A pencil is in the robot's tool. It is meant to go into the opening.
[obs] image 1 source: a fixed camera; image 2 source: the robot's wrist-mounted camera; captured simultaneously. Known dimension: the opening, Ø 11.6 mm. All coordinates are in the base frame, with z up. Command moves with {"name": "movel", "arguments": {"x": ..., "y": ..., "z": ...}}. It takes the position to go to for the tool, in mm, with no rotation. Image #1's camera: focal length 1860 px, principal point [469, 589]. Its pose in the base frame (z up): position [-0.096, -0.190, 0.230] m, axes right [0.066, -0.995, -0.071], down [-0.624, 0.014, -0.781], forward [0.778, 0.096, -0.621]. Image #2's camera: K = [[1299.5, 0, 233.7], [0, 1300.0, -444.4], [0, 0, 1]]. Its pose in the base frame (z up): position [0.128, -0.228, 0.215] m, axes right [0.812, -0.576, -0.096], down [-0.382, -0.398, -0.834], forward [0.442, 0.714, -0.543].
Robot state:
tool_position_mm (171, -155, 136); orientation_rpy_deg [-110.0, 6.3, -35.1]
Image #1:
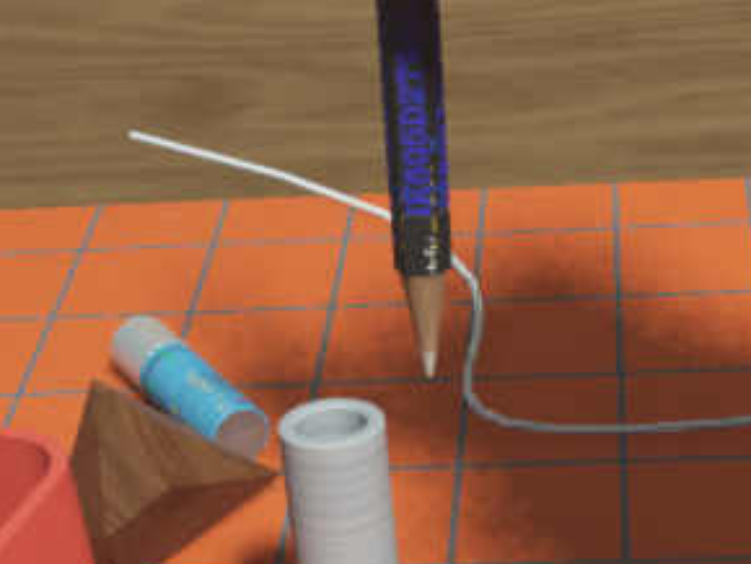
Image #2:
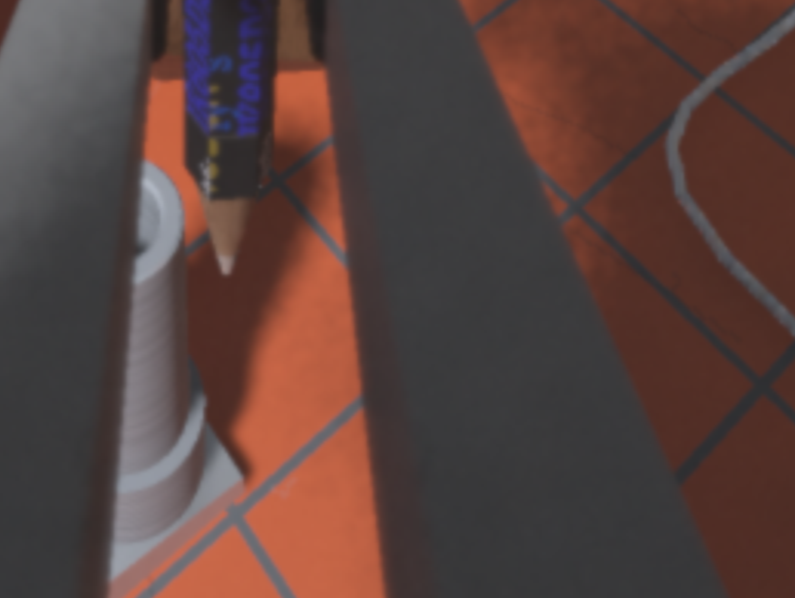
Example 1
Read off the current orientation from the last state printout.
[-110.0, 6.3, -35.1]

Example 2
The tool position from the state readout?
(171, -155, 136)
